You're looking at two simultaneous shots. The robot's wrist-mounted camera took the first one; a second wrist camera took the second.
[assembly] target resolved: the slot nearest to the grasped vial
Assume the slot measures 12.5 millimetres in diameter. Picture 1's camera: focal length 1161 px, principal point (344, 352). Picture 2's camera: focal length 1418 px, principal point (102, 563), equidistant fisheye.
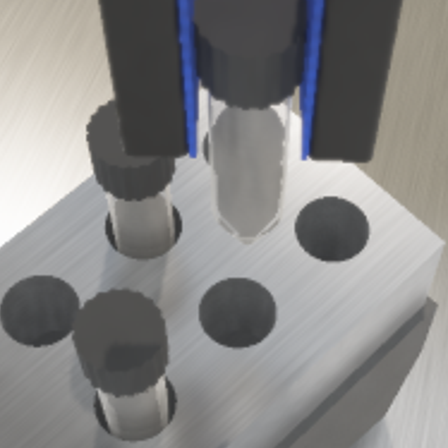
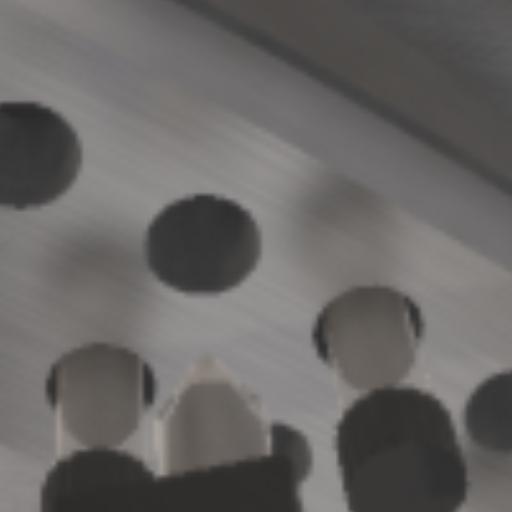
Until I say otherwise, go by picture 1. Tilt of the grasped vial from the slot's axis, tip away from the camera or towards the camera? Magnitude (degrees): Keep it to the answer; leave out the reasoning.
0 degrees
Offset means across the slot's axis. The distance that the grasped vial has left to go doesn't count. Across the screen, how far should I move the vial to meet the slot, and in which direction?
1.4 mm to the left
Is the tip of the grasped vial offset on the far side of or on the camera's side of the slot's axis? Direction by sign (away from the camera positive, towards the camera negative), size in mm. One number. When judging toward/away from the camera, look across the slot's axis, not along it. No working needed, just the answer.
0.6
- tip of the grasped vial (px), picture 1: (247, 237)
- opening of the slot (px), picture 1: (237, 312)
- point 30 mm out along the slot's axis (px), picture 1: (237, 217)
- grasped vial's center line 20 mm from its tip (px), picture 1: (248, 159)
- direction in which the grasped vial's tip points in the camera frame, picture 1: [-0.08, 0.40, 0.91]
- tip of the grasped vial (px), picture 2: (206, 366)
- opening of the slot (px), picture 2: (203, 246)
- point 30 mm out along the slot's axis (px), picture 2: (221, 421)
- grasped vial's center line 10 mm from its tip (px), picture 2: (213, 434)
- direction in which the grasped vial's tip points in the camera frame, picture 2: [0.00, -0.69, 0.72]
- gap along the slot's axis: 23.4 mm
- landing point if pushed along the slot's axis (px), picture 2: (194, 236)
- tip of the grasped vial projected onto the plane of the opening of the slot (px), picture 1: (246, 308)
